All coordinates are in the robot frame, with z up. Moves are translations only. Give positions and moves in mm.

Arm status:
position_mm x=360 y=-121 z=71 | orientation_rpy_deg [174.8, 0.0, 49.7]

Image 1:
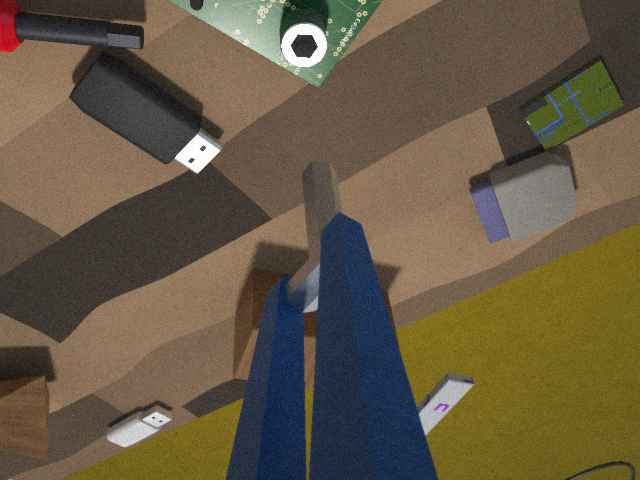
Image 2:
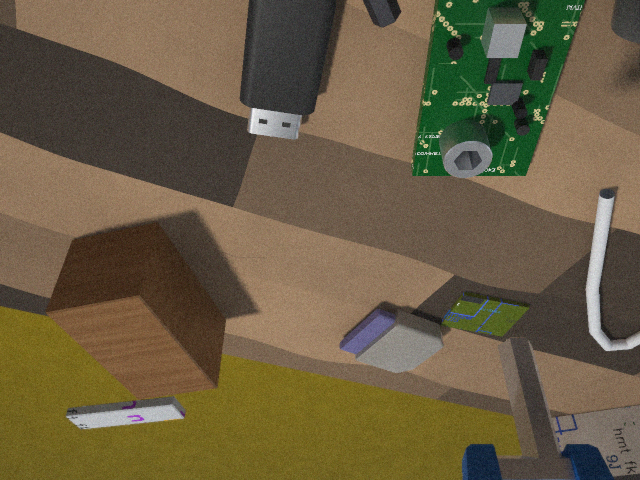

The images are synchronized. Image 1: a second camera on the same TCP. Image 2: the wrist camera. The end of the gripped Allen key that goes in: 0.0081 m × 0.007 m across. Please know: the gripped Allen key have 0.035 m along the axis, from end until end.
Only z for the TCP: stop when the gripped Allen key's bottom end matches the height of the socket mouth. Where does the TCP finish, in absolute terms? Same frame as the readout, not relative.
x=360 y=-121 z=5

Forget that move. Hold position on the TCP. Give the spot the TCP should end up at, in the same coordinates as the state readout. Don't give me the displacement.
x=360 y=-121 z=71

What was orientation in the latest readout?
[174.8, 0.0, 49.7]
